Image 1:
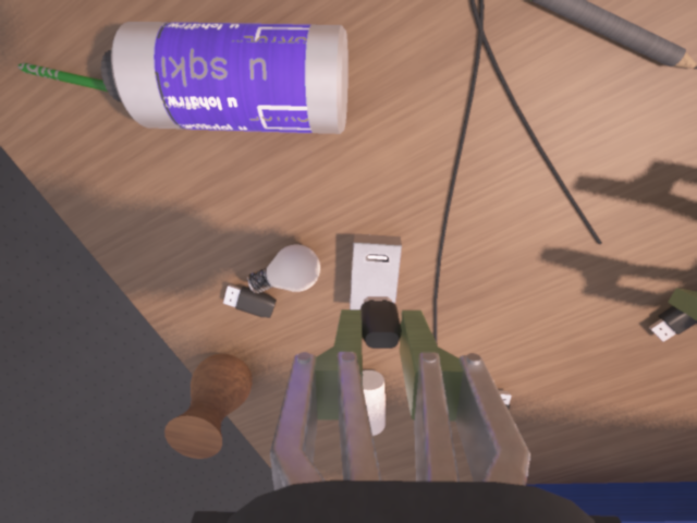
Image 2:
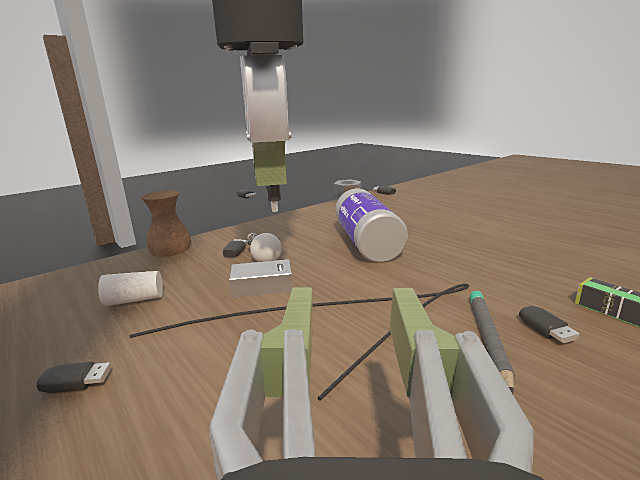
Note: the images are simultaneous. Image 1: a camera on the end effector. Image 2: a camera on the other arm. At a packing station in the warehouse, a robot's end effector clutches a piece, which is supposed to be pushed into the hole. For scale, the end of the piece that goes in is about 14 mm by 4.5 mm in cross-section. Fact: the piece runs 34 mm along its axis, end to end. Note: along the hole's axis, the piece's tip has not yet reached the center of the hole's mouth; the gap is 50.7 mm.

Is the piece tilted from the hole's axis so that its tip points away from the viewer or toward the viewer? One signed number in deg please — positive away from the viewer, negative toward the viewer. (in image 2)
3
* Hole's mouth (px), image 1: (377, 258)
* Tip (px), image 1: (377, 300)
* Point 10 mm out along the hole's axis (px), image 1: (377, 264)
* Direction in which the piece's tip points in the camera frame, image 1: [0.01, -0.40, 0.92]
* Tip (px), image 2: (274, 209)
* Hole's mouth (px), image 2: (280, 267)
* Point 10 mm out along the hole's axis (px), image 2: (279, 256)
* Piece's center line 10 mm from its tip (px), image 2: (273, 197)
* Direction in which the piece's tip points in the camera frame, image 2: [0.02, 0.92, 0.40]
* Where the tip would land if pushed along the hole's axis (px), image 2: (279, 267)
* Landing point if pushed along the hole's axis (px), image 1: (377, 259)

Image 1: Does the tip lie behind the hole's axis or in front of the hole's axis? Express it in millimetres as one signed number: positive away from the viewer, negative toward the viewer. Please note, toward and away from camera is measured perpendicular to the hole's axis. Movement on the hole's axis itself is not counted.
0.8
